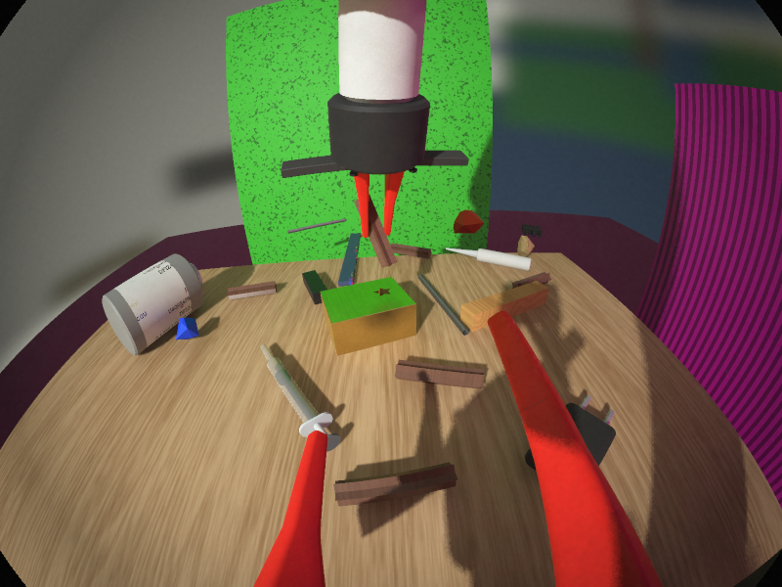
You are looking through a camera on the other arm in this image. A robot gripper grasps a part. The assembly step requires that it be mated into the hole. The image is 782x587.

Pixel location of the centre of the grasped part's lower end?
[389, 264]

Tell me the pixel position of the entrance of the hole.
[382, 291]

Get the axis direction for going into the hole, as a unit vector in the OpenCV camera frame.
[0.04, 0.87, 0.49]

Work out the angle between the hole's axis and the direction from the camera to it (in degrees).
61.4

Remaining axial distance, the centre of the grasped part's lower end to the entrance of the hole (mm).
20.4 mm

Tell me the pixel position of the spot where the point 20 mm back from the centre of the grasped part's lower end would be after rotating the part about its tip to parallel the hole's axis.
[388, 240]

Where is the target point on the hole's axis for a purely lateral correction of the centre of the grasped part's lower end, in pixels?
[381, 268]

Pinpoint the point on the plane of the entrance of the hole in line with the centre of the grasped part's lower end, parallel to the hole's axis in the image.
[390, 287]

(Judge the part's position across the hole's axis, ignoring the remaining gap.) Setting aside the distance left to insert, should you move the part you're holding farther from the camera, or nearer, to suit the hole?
Nearer

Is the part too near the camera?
No

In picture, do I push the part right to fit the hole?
No

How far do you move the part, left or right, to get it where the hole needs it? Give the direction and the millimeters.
6.5 mm left

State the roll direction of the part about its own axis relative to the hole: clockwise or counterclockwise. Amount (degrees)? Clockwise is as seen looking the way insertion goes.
Can't tell exactly from this view: probably between 3.0° clockwise and 26.0° counterclockwise. A closer look or another angle would help.

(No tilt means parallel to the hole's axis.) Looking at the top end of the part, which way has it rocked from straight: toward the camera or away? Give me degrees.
Away from the camera, 10.4°

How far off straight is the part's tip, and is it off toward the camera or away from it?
10.4°, toward the camera

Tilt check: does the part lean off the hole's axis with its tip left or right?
right

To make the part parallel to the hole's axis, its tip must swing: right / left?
left
